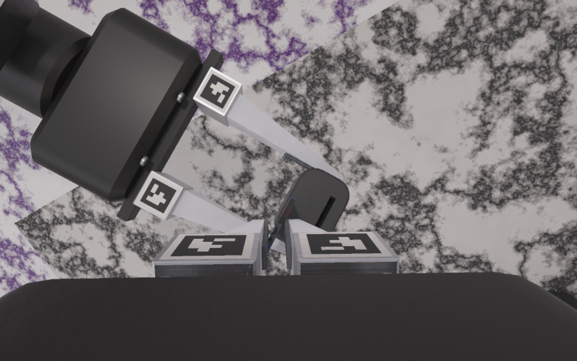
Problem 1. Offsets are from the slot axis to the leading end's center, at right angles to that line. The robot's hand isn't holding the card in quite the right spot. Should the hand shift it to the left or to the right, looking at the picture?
It should shift it to the right.

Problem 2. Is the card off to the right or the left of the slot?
It's off to the left.

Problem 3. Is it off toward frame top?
No

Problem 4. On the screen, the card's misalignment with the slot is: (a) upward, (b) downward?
(b) downward

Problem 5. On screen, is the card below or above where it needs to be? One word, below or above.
below

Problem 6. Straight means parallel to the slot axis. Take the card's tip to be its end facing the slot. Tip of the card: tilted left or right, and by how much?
Right by 2°

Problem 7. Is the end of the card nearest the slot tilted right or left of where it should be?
right

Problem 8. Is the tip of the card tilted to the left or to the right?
The tip is tilted to the right.

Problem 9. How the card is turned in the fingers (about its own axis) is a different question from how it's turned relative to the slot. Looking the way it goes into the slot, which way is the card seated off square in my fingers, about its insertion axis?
Clockwise

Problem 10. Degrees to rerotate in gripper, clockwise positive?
-29°
